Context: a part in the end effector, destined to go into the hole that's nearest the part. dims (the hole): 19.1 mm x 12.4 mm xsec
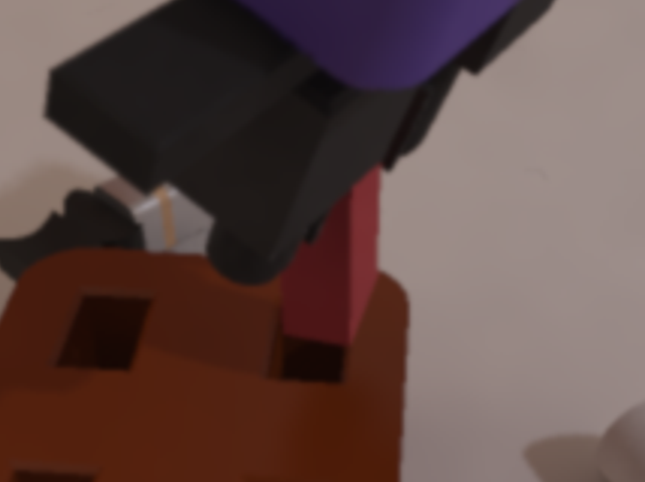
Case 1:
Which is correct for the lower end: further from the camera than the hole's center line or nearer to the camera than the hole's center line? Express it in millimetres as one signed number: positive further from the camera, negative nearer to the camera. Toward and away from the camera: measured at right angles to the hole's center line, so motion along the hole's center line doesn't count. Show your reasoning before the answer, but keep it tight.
Lower end at [331, 305], hole at [309, 339]
Gap along the axis ≈ 11.4 mm
Pushed straight in, it lands at [331, 358]
Its miss has a component of 20.2 px nearer to the camera
Scale that way ≈ 3.98 px/mm
Offset = 20.2 / 3.98 = 5.1 mm
=> -5.1
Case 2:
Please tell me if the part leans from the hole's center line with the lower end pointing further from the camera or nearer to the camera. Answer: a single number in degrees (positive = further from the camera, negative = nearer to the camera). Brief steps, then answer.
If it were straight, the part would be seen about 50° from end-on
It's seen about 50° from end-on
Its top leans 50 - 50 = 0°
=> 0
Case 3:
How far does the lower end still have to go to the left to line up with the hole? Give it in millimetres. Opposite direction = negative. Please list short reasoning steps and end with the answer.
Lower end at [331, 305], hole at [309, 339]
Gap along the axis ≈ 11.4 mm
Pushed straight in, it lands at [331, 358]
Its miss has a component of 22.2 px to the right
Scale that way ≈ 5.95 px/mm
Offset = 22.2 / 5.95 = 3.7 mm
=> 3.7
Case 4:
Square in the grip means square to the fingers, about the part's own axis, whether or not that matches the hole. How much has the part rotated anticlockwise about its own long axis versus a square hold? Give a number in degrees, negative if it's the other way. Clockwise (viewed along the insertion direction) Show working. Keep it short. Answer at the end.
Across its lower end, its midline runs from [299, 300] to [364, 311]
Square in the fingers, that would run from [303, 294] to [360, 317]
So it's rolled about 17° anticlockwise
=> 17
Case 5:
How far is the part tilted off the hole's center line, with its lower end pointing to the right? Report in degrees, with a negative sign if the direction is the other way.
0
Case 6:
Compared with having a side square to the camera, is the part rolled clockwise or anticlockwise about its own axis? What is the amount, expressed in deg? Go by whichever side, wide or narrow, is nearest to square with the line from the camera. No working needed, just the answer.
16 degrees clockwise
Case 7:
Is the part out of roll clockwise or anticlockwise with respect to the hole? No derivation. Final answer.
Clockwise
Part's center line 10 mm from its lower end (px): [331, 255]
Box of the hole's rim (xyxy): [265, 301, 349, 379]
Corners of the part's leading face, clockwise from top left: [314, 267], [377, 278], [350, 347], [283, 335]
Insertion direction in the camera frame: [-0.02, 0.71, 0.71]
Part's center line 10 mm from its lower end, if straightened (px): [331, 255]
